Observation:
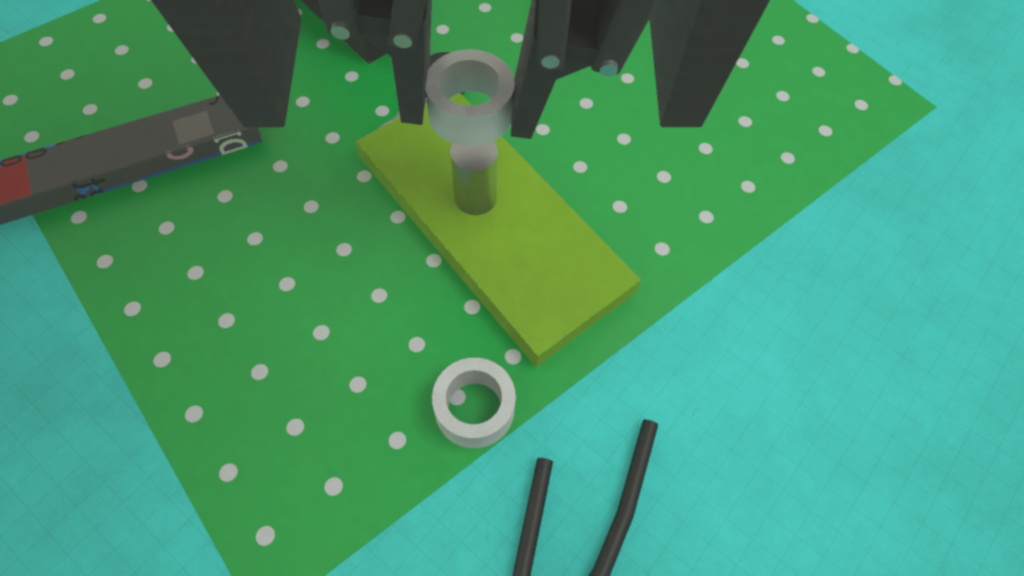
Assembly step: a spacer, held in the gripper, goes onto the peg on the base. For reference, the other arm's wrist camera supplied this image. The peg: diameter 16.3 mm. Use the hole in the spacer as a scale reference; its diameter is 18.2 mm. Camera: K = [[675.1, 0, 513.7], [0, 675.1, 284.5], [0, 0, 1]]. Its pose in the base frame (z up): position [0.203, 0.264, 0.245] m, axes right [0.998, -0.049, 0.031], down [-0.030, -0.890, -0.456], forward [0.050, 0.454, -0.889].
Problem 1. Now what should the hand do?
It's lined up and straight, so guide it straight on.
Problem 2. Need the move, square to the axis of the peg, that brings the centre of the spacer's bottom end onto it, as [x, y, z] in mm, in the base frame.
[0.6, 0.3, 0.0]
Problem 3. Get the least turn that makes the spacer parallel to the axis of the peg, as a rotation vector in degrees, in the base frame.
[0, 0, 0]
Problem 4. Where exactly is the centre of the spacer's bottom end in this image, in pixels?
(470, 113)
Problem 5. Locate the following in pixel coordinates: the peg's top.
(474, 151)
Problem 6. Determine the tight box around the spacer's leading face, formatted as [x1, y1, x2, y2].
[428, 81, 513, 146]
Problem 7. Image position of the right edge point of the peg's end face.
(497, 150)
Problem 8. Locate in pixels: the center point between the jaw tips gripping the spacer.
(469, 100)
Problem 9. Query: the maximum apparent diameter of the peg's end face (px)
47 px
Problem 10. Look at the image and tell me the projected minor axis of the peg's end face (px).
38 px
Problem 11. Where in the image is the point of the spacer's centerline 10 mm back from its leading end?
(470, 90)
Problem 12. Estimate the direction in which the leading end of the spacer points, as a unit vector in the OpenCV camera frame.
[-0.03, 0.46, 0.89]
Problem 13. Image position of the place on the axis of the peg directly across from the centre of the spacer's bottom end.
(472, 112)
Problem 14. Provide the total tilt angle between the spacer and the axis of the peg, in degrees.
0°
